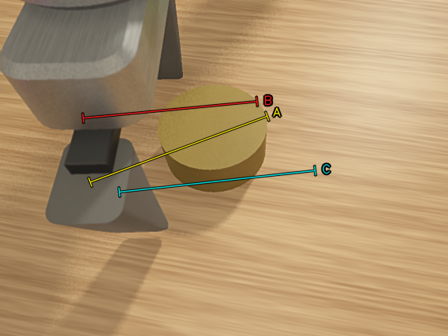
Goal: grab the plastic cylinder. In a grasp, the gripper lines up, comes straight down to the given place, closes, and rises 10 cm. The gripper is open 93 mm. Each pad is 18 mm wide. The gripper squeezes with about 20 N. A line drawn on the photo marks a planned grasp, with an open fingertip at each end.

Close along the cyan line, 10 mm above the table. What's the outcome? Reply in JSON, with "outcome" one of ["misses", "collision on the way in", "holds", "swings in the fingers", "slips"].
{"outcome": "slips"}
